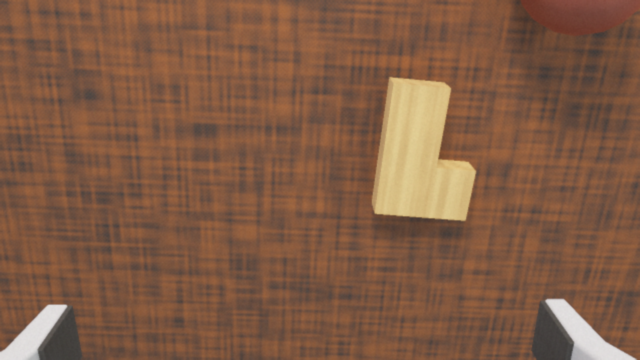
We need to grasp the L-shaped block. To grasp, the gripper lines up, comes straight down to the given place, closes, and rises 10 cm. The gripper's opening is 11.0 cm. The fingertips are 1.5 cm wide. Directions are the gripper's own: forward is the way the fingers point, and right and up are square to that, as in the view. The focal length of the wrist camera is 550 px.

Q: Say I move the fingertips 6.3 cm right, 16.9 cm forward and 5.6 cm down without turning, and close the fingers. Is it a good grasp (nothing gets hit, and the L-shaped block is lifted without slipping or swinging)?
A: No.
